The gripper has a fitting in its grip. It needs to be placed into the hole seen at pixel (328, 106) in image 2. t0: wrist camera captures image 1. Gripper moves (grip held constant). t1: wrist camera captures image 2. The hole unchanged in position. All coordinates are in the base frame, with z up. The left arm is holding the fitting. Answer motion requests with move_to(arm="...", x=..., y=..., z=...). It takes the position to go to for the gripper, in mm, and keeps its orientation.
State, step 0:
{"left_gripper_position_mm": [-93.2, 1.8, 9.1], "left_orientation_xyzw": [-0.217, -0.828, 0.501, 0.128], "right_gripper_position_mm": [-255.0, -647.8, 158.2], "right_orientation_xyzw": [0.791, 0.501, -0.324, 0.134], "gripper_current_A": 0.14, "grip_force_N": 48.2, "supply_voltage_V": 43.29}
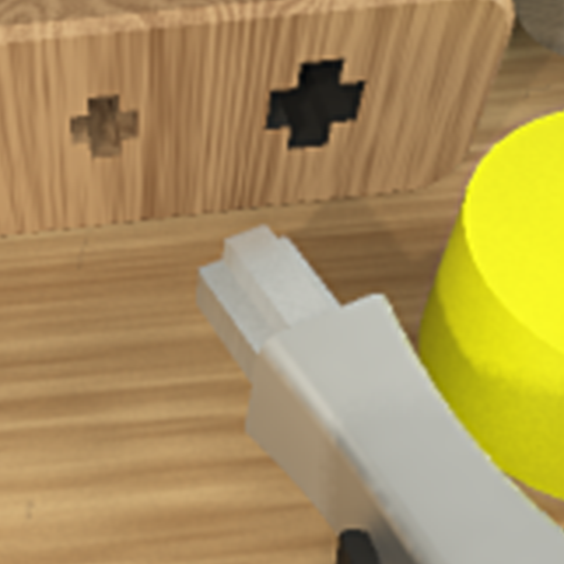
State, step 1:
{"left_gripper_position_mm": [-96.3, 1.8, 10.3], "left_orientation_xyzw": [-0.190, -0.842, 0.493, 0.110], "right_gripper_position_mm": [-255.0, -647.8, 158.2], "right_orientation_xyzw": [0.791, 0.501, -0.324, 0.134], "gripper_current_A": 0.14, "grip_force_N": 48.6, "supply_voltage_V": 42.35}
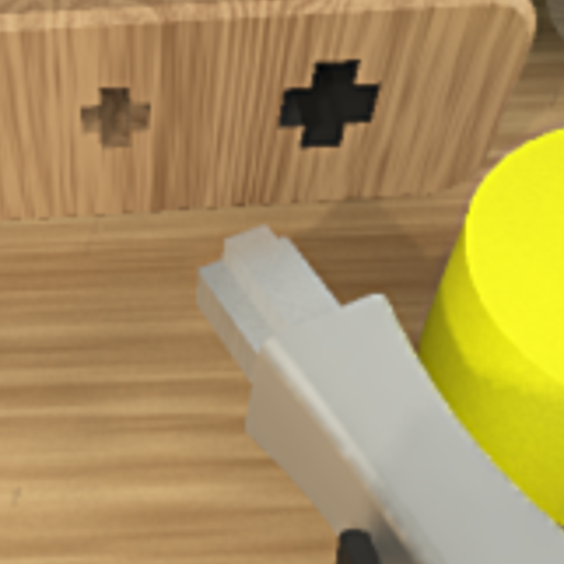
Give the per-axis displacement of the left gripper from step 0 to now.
[-3.1, 0.0, 1.2]
